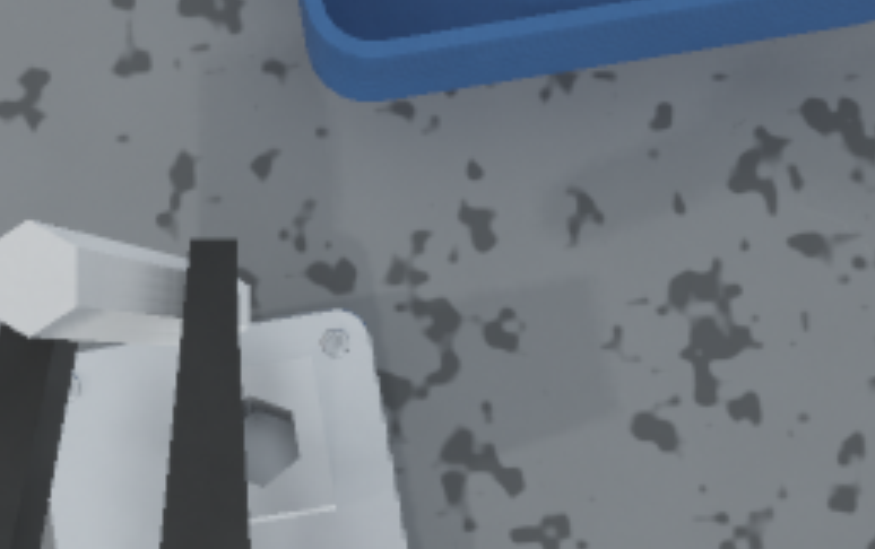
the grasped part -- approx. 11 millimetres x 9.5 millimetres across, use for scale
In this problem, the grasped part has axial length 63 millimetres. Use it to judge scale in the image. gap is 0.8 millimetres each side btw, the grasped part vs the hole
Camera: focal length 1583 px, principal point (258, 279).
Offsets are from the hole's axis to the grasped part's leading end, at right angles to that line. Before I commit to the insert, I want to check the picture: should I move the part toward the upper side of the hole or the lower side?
Move it toward the lower side in the picture.

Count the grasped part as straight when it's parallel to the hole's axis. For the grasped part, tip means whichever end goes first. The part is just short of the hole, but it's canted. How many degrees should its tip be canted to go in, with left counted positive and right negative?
+12°

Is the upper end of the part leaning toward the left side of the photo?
Yes

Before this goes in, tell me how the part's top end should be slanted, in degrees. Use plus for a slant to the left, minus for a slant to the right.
-12°

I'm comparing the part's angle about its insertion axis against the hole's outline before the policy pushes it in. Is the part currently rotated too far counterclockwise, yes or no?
No.

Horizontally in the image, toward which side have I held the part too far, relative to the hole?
The left.

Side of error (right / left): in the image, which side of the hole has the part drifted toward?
Left

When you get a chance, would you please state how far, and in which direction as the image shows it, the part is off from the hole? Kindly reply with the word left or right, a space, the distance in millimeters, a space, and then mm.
left 5 mm

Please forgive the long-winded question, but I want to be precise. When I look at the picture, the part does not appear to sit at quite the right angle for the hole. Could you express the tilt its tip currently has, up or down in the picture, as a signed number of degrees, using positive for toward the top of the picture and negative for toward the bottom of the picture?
+6°
